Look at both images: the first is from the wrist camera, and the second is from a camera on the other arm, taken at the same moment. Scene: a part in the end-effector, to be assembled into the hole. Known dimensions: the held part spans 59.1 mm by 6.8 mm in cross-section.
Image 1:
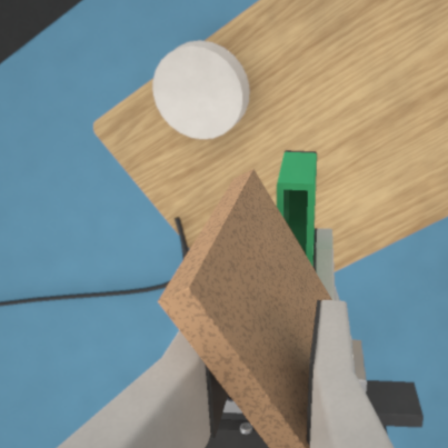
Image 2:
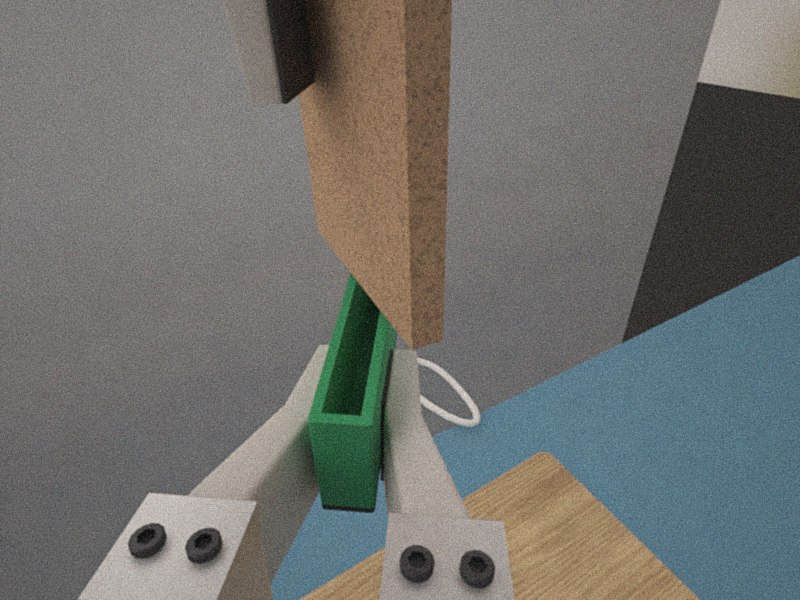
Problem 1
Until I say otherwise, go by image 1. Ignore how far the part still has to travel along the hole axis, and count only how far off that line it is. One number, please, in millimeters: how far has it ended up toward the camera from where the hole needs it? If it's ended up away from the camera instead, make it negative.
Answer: +9 mm
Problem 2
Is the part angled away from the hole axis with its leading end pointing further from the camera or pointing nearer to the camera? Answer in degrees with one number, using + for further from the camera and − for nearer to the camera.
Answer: 2
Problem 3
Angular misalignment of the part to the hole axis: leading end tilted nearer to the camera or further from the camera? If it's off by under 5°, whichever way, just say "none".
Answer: none
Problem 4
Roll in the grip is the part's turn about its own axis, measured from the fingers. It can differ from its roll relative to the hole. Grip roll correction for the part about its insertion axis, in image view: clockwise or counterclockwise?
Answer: clockwise
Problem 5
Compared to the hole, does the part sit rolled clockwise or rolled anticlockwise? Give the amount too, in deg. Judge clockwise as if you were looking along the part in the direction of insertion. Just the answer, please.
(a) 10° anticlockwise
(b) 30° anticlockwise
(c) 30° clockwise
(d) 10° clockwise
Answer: b
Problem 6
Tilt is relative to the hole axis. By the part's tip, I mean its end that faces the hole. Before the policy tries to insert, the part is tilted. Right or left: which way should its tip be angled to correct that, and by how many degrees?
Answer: Left, 3 degrees
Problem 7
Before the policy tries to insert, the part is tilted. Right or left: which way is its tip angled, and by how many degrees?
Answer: Right, 3 degrees
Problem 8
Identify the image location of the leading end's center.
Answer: (294, 255)
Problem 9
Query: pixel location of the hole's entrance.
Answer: (294, 275)
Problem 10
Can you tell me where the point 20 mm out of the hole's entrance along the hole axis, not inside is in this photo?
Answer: (290, 313)
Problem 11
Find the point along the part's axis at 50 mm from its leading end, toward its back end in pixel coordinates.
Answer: (269, 363)
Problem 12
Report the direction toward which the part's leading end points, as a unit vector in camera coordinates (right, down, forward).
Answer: [0.07, -0.45, 0.89]
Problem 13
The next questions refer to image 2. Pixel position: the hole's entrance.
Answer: (364, 311)
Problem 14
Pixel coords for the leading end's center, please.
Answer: (368, 275)
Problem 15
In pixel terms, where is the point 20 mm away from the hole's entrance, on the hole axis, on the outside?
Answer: (360, 233)
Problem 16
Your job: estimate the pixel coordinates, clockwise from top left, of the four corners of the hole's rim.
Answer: (366, 245), (391, 246), (361, 415), (320, 413)
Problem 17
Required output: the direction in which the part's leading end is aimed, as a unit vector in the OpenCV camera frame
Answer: [0.03, 0.83, 0.56]
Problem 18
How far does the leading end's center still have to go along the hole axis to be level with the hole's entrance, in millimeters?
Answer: 3 mm
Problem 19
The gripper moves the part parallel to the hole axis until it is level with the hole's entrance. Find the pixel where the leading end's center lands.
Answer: (369, 287)
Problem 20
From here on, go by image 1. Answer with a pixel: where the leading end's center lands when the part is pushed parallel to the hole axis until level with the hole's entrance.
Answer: (294, 250)
